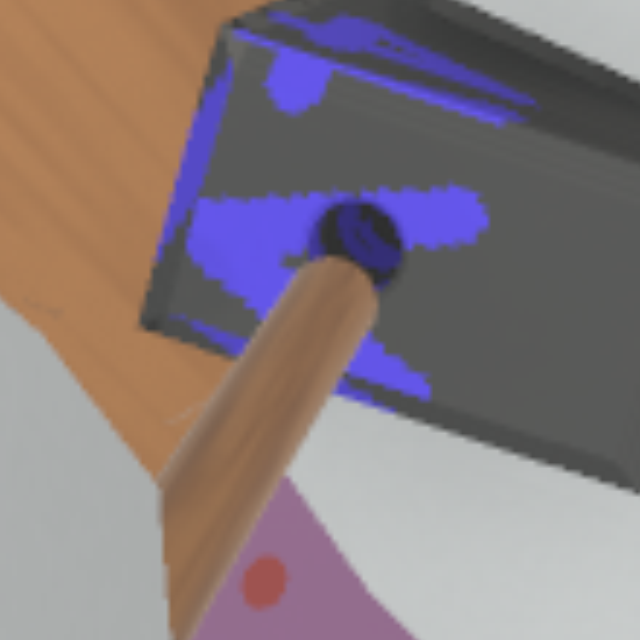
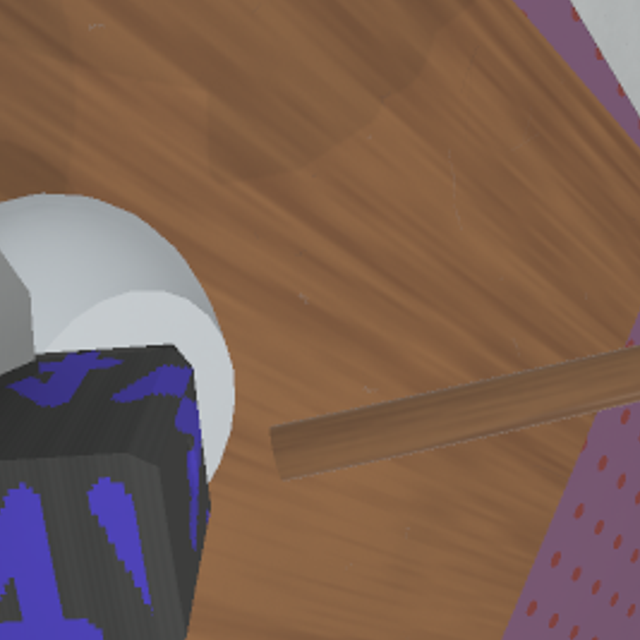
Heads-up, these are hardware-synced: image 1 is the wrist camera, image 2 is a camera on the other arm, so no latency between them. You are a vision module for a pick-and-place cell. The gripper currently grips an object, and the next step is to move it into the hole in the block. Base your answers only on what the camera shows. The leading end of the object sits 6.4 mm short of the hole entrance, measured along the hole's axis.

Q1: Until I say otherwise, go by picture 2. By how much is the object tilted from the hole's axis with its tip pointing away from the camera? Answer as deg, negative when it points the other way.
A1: 4

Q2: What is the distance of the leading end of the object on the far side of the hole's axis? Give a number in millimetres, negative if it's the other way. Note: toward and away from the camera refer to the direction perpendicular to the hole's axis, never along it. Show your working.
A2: Picture 2: tip at (277, 453), hole at (192, 469)
Picture 1: tip at (332, 301), hole at (353, 250)
Let g be the gap along the axis, d the offset away from picture 2's camera, and s the offset downward in picture 2
s ≈ -0.7 mm
In picture 2 it looks 6.2 mm out along the axis: 0.99 g + 0.13 d = 6.2
In picture 1 it looks 1.0 mm across the axis (down is positive): -0.98 d - 0.2 s = 1.0
Solving: g = 6.4 mm, d = -0.9 mm
Answer: -0.9

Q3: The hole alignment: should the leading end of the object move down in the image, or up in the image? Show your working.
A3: Tip at (277, 453), hole at (192, 469)
Gap along the axis ≈ 6.4 mm
Pushed straight in, it lands at (189, 460)
Its miss has a component of 9.5 px up in the image
Scale that way ≈ 13.85 px/mm
Offset = 9.5 / 13.85 = 0.7 mm
Answer: down

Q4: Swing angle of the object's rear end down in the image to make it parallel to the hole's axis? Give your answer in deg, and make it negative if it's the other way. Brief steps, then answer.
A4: Tip at (277, 453)
20 mm back along its center line: (546, 394)
If it were straight, that would be at (549, 429)
The difference has a component of 34.6 px up in the image
At about 13.66 px/mm, that's 34.6 / 13.66 = 2.5 mm
Its rear end leans asin(2.5 / 20) = 7° that way, so its tip points down in the image
Answer: 7

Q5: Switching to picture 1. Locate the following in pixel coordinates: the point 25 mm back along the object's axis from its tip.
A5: (187, 532)

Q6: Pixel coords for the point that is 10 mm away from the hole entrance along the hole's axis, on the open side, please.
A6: (308, 292)

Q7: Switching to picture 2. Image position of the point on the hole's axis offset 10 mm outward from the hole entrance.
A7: (327, 459)

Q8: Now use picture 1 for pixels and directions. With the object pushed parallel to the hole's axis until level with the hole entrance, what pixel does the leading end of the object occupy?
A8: (360, 274)
